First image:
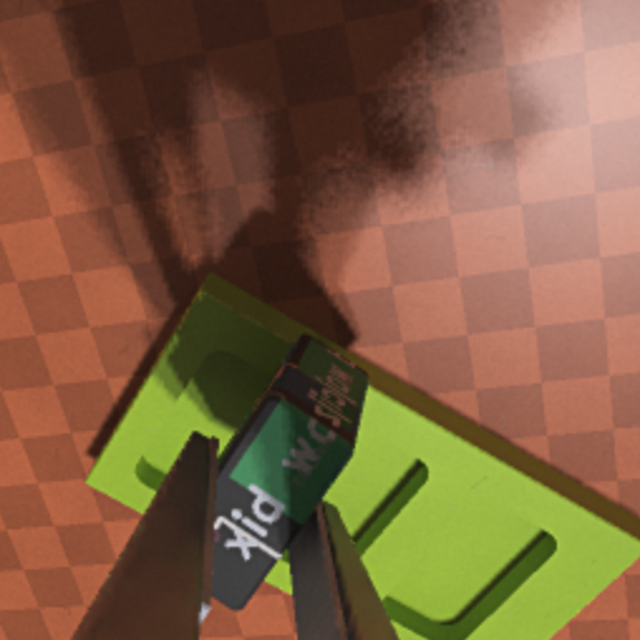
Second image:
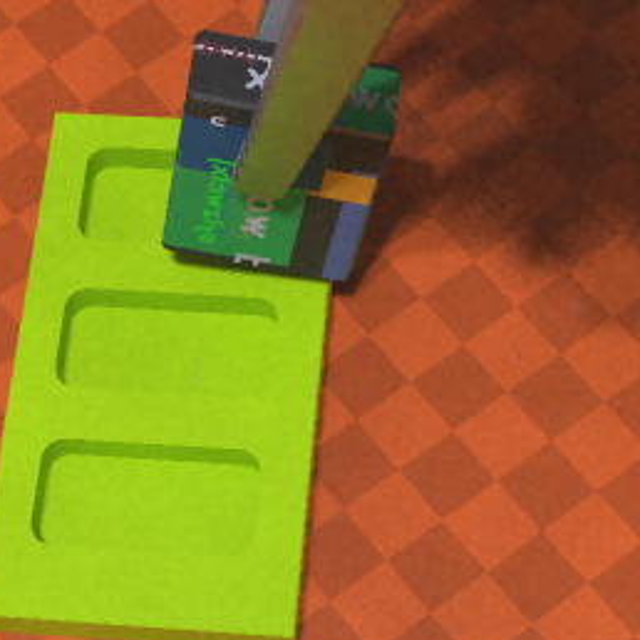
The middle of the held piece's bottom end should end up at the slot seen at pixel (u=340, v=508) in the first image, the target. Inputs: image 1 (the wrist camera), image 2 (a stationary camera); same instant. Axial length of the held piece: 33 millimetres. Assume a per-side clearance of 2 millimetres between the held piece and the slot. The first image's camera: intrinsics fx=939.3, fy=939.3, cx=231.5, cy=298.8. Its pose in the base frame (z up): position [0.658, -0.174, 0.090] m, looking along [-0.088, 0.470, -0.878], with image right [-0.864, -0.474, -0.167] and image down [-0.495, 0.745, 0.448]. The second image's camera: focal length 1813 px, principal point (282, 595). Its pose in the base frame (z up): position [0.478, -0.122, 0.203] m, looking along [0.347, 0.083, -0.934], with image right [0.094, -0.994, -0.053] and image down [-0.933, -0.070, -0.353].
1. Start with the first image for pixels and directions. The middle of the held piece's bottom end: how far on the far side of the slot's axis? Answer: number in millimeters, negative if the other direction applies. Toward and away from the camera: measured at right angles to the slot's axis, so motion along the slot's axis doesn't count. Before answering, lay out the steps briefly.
The first image: leading end at (289, 423), slot at (340, 508)
The second image: leading end at (258, 235), slot at (166, 342)
Let g be the gap along the axis, d the offset away from the first image's camera, and s the offset to the right in the first image
s ≈ -10.6 mm
In the first image it looks -12.5 mm out along the axis: 0.63 g + 0.77 d + 0.04 s = -12.5
In the second image it looks 17.6 mm across the axis (right is positive): -0.99 d + 0.11 s = 17.6
Solving: g = 4.0 mm, d = -19.0 mm
Final answer: -19.0
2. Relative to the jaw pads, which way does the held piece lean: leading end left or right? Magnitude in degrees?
right, 11°
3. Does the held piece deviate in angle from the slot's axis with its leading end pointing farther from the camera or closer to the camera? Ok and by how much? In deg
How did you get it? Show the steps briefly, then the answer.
Leading end at (289, 423)
30 mm back along its center line: (257, 497)
If it were straight, that would be at (264, 547)
The difference has a component of 43.5 px closer to the camera
At about 5.79 px/mm, that's 43.5 / 5.79 = 7.5 mm
Its back end leans asin(7.5 / 30) = 14° that way, so its leading end points farther from the camera
Final answer: farther, 14°
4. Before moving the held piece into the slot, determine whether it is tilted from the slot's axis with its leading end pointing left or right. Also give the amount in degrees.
right, 3°
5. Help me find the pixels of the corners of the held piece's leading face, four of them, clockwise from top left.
(304, 334), (367, 376), (275, 507), (216, 467)
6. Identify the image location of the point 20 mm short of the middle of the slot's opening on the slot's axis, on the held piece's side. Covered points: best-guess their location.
(332, 590)
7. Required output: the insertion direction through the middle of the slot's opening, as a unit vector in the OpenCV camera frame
[0.17, -0.45, 0.88]
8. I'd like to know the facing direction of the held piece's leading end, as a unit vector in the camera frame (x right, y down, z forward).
[0.20, -0.20, 0.96]
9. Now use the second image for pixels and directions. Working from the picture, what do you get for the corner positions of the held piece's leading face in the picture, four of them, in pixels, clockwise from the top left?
(173, 189), (350, 221), (344, 281), (164, 249)
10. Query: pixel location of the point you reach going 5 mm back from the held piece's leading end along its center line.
(263, 213)
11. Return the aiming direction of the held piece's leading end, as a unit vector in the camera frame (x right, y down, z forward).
[-0.17, 0.47, 0.86]
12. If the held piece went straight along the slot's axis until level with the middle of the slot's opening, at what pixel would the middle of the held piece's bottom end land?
(260, 248)
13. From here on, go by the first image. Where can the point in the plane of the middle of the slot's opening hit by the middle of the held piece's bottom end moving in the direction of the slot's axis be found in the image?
(292, 410)
